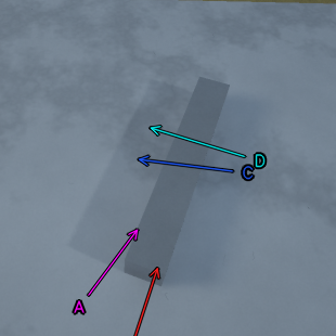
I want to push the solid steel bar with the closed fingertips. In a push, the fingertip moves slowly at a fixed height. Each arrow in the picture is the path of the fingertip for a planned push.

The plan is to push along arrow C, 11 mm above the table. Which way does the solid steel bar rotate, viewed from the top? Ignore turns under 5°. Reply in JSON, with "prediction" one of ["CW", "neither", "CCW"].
{"prediction": "CCW"}
